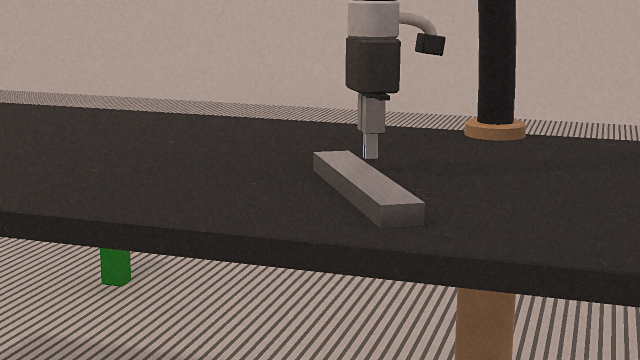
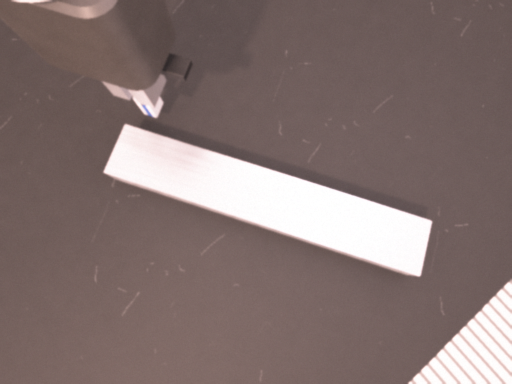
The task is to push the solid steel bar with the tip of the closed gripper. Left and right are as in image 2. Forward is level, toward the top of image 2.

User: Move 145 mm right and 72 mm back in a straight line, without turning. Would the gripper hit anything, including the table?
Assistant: Yes.
